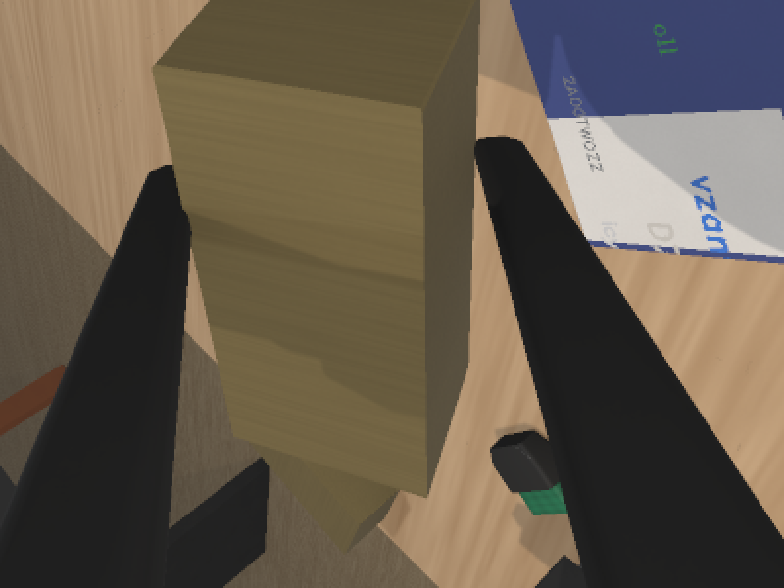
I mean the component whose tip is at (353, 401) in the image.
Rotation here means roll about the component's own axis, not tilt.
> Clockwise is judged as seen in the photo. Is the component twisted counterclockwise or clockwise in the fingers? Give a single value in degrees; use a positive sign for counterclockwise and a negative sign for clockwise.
-23
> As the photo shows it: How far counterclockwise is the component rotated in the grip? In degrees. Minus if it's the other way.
-23
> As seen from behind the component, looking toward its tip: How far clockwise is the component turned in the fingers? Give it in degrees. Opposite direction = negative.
+23
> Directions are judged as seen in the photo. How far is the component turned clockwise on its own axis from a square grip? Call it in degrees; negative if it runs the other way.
+23
